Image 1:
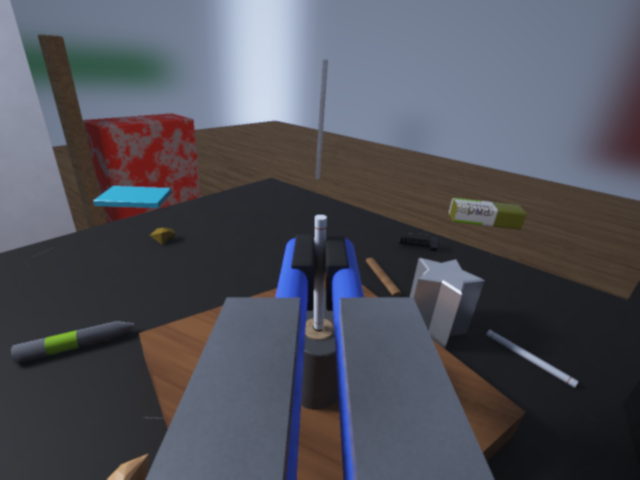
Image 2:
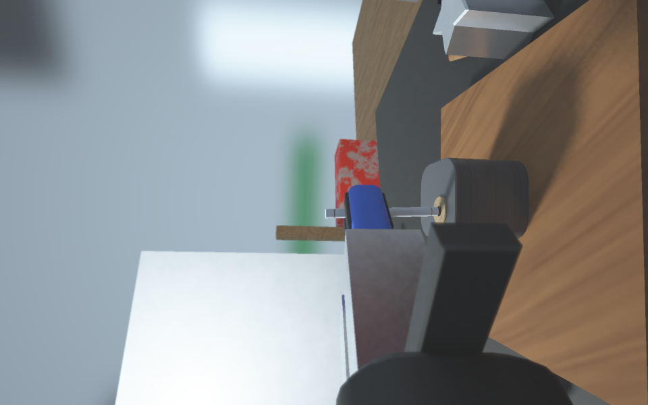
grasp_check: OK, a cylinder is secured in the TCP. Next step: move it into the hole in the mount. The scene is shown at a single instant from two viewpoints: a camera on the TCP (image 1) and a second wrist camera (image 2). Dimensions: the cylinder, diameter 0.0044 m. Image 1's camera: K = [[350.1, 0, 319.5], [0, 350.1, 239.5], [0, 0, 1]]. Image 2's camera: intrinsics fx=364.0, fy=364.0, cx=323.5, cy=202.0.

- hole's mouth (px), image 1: (318, 327)
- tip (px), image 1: (318, 326)
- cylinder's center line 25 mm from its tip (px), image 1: (319, 280)
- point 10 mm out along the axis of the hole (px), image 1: (320, 310)
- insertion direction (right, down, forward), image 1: [-0.07, 0.88, 0.47]
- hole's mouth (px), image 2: (438, 210)
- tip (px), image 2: (436, 211)
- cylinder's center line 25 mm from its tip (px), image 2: (386, 212)
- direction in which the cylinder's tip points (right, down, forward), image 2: [1.00, -0.02, 0.09]
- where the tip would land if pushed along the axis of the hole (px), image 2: (439, 211)
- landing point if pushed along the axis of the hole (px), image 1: (318, 328)

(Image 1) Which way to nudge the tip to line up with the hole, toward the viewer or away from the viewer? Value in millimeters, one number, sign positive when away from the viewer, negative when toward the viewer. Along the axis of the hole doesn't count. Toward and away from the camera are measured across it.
0.5

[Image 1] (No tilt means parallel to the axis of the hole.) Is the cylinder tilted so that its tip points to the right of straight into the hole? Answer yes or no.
yes

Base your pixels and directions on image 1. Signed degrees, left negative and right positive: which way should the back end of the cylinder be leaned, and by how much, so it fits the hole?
+3°

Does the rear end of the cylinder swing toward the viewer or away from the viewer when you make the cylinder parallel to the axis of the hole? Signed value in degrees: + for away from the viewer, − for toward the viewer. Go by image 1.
1

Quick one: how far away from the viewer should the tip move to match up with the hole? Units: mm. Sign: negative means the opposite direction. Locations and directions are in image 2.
0.3

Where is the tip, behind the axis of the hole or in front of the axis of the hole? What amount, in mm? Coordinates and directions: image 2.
in front, 0.3 mm
